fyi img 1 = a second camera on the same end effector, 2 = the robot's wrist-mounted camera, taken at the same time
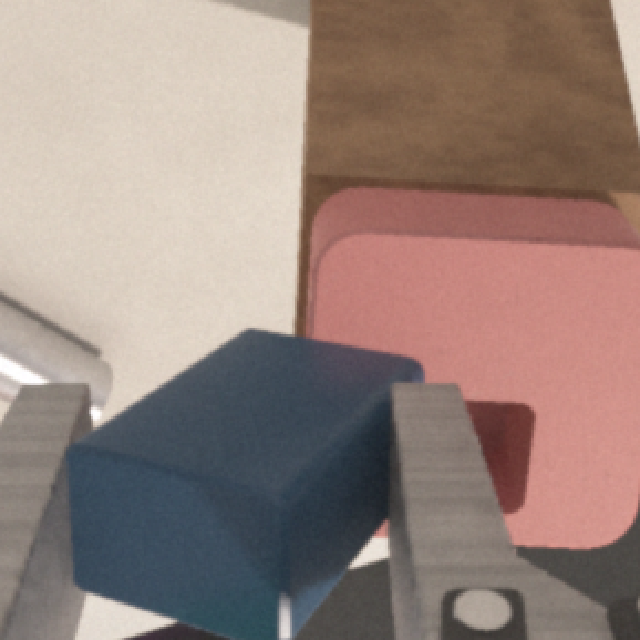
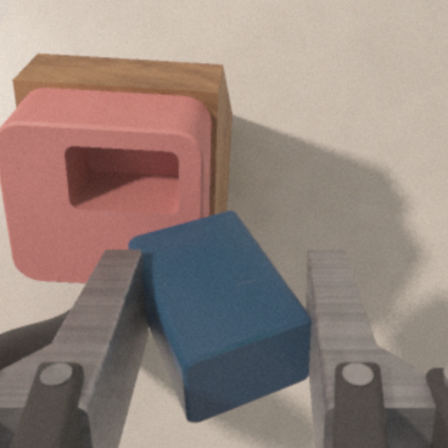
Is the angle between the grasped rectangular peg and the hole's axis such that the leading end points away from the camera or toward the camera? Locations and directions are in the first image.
Away
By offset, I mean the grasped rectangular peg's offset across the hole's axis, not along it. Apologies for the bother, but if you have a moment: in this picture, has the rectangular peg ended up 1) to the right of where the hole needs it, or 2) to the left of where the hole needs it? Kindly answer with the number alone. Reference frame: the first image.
2
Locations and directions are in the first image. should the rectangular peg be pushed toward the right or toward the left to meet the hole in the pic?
toward the right
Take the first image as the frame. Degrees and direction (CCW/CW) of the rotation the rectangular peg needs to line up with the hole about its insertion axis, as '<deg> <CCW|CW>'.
4 CW
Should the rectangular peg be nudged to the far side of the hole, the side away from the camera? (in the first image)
Yes
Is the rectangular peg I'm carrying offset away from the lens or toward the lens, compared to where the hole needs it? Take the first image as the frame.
It's offset toward the lens.
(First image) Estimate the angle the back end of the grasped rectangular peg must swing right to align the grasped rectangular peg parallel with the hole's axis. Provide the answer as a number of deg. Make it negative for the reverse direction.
25
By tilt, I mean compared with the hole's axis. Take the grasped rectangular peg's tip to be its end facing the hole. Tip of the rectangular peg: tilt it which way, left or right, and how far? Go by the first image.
25° to the left
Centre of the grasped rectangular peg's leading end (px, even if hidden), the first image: (329, 403)
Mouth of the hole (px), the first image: (436, 455)
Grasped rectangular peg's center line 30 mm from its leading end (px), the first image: (213, 508)
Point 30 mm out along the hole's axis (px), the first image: (463, 583)
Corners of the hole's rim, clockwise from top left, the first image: (346, 393), (537, 403), (523, 515), (338, 505)
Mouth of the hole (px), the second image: (123, 181)
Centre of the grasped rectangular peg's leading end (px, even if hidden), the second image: (185, 250)
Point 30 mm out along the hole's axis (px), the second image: (91, 260)
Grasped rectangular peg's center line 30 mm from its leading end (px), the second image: (234, 340)
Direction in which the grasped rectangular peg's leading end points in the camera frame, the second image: [-0.43, -0.46, 0.78]
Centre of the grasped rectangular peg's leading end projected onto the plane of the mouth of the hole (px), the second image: (190, 226)
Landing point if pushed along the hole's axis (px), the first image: (328, 370)
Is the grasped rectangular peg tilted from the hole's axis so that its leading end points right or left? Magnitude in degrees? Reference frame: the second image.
Left, 25°
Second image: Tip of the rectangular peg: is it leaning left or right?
Left.
